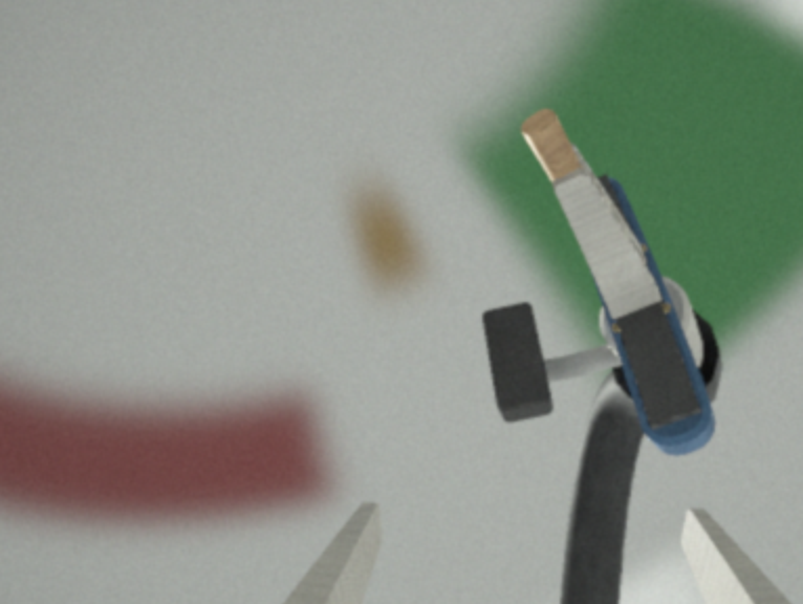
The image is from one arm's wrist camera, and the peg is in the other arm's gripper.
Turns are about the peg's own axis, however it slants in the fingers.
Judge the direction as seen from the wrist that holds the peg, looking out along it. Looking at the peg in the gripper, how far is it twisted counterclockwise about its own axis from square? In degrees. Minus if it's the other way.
-15
